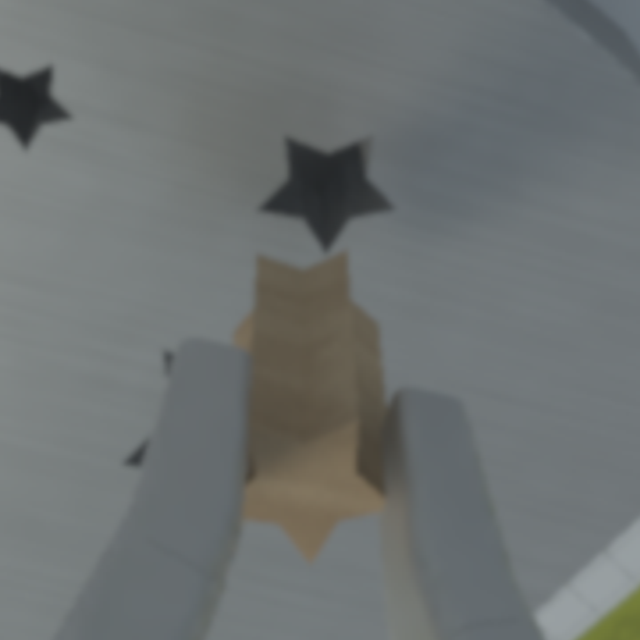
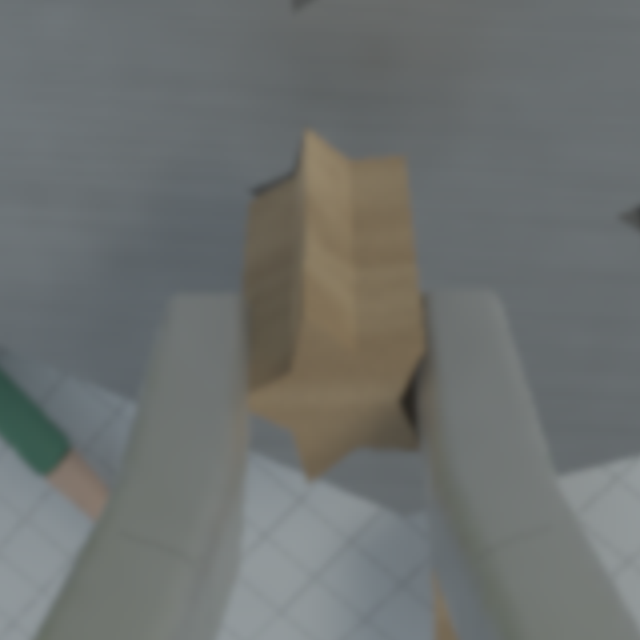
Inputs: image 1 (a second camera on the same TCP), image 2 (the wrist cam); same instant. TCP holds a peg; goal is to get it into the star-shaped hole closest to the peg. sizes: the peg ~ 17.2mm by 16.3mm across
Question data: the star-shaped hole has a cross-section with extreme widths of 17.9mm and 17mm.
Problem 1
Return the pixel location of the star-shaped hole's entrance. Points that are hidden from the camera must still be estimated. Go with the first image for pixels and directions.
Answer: [327, 189]
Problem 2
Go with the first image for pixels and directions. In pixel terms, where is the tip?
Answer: [305, 306]
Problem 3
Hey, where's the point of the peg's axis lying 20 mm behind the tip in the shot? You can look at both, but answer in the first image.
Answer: [305, 416]
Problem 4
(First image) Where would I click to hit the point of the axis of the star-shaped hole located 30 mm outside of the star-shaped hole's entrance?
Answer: [345, 333]
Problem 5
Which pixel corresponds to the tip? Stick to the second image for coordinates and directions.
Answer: [335, 201]
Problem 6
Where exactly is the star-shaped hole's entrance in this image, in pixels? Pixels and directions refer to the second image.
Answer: [328, 196]
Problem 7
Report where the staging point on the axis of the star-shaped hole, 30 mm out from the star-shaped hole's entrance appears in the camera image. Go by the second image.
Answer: [315, 370]
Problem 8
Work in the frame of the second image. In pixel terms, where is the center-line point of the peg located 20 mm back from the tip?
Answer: [337, 323]
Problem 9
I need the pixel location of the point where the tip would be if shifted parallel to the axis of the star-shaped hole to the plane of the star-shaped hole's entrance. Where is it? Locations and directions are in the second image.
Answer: [339, 133]
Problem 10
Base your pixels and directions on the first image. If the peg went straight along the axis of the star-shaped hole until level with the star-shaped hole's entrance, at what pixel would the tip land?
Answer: [300, 243]
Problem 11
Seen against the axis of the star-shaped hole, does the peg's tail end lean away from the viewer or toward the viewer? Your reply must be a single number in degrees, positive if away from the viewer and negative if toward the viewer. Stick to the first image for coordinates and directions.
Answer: -1.0
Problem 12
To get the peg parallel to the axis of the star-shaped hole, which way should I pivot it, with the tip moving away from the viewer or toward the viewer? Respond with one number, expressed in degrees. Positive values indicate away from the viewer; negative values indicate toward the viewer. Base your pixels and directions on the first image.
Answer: -1.0
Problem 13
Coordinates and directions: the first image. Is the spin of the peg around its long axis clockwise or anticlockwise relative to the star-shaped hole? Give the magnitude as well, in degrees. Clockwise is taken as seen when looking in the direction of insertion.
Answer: anticlockwise, 3.7°
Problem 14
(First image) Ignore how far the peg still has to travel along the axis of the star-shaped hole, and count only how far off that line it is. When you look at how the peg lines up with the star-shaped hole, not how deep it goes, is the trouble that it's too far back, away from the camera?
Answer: Yes
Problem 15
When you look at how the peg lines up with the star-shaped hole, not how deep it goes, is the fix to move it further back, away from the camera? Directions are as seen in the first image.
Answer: No
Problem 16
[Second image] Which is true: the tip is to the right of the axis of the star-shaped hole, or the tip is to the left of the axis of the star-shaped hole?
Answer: right
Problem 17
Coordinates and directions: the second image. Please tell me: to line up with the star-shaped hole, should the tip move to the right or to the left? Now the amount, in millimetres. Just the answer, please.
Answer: left, 0.8 mm
